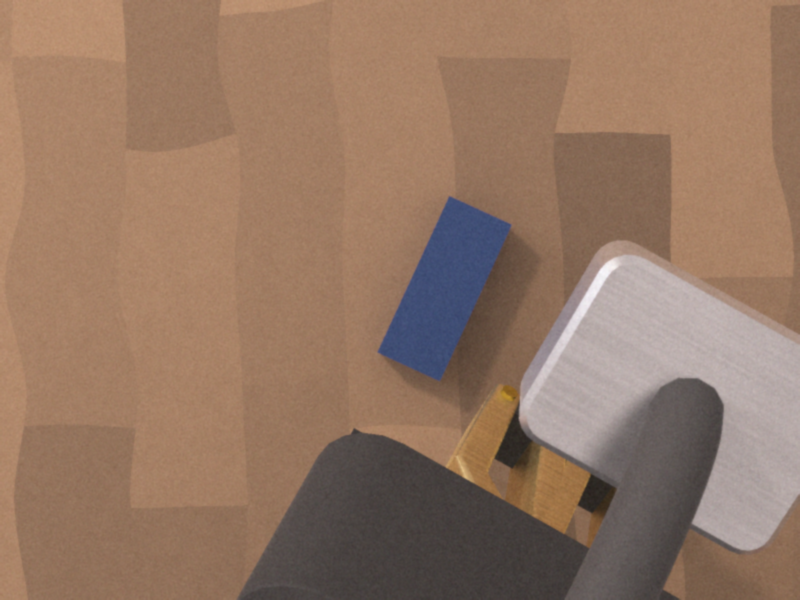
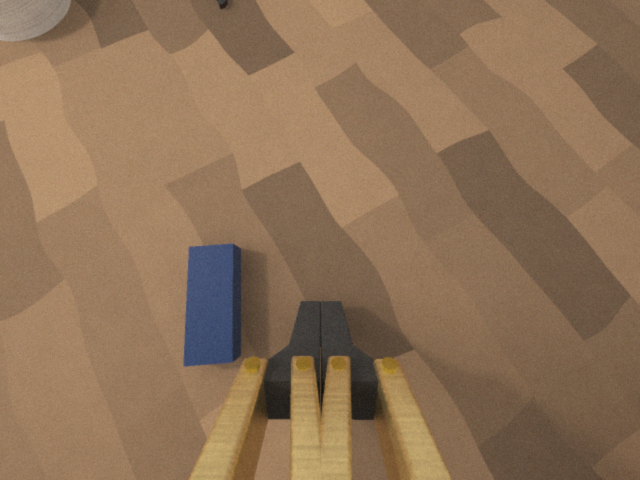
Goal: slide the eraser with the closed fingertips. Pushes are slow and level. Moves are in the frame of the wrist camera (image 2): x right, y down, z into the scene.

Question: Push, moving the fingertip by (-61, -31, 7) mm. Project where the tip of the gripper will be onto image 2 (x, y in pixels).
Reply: (195, 246)

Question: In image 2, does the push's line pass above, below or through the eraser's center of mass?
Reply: Above it

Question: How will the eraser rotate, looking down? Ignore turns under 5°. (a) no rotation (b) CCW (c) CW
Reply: b

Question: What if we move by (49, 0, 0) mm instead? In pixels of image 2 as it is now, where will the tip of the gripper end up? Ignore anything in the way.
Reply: (430, 316)
